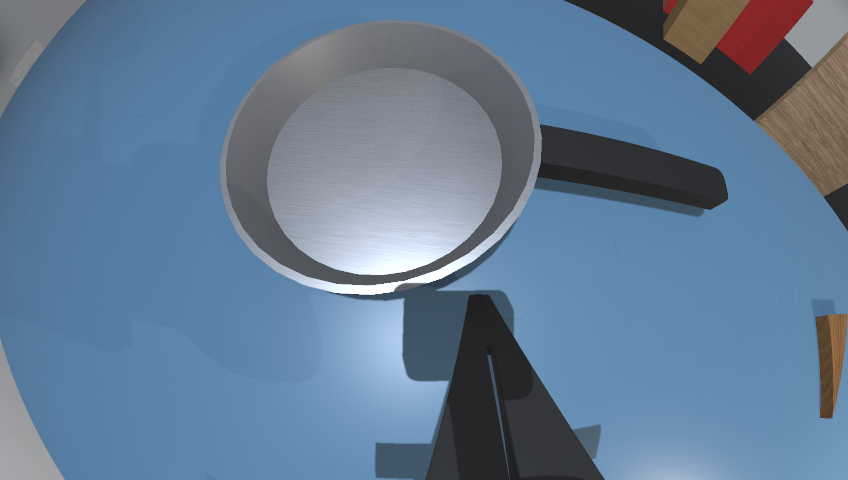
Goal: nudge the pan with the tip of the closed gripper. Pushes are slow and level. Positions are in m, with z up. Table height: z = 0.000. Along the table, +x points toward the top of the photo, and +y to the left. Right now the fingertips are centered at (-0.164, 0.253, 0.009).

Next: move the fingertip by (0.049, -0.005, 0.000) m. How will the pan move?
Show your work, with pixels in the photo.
The push goes from (478, 298) to (484, 196).
In the photo, it goes mostly up.
The center of mass is at (396, 147).
The push's line passes right of the center of mass.
Pushing up, right of the center of mass, turns it counterclockwise.
Answer: It slides, and turns counterclockwise by about 15° (seen from above).
